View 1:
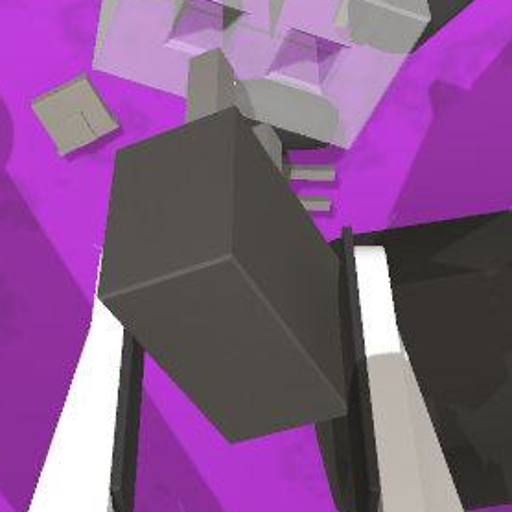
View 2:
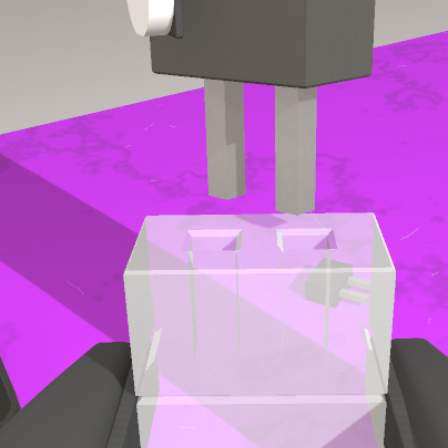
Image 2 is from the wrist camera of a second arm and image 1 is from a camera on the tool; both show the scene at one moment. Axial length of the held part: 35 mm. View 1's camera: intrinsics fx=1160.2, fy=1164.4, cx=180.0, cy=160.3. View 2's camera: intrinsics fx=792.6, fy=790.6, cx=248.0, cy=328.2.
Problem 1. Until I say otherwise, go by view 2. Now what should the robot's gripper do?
Swing the held part's tail end 3 degrees nearer to the camera, pivoting on its tip. Twist it 41 degrees anticlockwise, as seen from its tail end. Move the held part 5.8 mm nearer to the camera. Then push it straight in.

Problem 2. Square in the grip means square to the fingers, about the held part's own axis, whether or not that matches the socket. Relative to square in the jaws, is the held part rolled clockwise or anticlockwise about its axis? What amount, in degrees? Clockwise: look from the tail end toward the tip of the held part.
26 degrees anticlockwise

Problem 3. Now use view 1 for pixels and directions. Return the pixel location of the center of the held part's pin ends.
(236, 101)

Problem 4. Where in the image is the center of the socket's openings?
(257, 46)

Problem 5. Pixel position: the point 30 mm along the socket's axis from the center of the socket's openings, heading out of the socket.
(263, 240)

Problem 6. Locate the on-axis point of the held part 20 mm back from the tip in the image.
(233, 235)

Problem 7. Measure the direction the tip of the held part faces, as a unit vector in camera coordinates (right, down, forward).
[0.05, -0.69, 0.72]

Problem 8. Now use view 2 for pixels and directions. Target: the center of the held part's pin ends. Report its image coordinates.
(260, 202)

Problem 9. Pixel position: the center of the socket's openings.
(259, 239)

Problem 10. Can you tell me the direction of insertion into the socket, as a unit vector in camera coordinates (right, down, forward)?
[0.02, 0.89, 0.46]

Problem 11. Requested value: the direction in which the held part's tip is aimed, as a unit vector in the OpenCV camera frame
[0.02, 0.91, 0.42]

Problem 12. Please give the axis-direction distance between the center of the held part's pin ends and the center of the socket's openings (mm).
3.0

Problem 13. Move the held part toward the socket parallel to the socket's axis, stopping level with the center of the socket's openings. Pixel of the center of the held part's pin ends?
(260, 223)

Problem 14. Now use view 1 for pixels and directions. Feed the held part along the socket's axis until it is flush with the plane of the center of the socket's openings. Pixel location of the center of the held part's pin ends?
(236, 85)

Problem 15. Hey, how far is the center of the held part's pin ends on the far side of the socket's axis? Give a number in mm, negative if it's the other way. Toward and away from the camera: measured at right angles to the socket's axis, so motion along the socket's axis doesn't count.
5.3

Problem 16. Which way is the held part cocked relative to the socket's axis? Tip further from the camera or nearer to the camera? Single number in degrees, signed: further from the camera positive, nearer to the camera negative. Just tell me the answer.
-3

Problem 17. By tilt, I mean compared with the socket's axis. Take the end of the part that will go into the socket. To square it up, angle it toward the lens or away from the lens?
Away from the lens
